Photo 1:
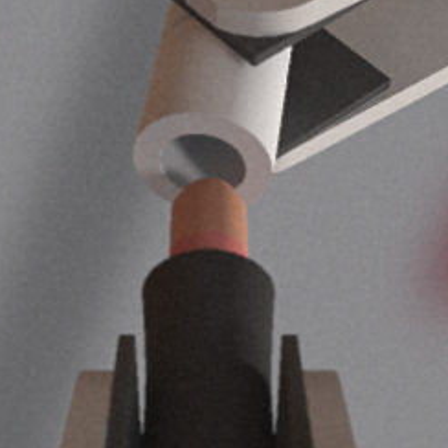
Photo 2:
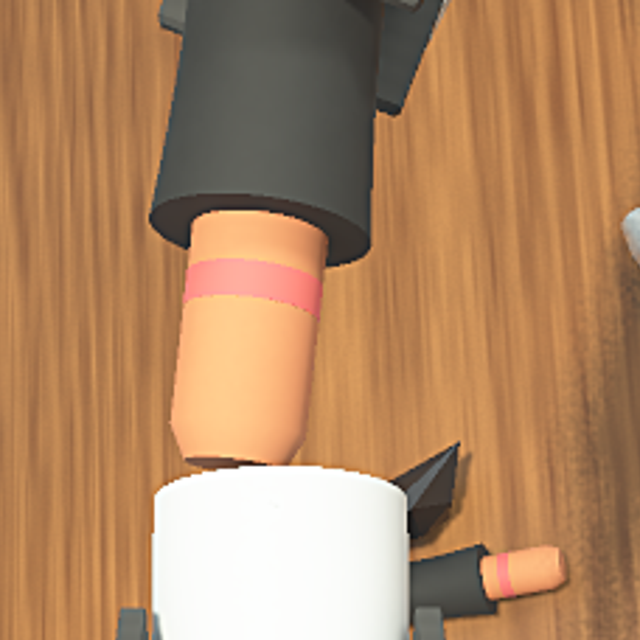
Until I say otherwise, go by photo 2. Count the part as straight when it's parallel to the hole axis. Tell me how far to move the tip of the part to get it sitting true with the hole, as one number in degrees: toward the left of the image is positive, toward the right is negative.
-6°
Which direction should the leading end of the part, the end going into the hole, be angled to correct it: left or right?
right
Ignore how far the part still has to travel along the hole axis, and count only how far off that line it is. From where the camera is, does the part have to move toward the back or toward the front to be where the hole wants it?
back
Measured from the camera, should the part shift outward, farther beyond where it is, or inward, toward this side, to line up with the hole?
Outward
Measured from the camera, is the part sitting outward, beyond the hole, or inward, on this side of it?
Inward
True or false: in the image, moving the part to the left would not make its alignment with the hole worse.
False
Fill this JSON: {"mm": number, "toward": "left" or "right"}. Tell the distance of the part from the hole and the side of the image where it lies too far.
{"mm": 3.3, "toward": "left"}
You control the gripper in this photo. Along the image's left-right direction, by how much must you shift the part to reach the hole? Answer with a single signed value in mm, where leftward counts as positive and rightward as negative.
-3.3 mm
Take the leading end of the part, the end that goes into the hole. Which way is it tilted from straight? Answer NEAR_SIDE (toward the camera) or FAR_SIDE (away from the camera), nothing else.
FAR_SIDE
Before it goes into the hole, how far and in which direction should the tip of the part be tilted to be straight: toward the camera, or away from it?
8° toward the camera
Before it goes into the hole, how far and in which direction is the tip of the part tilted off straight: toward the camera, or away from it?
8° away from the camera
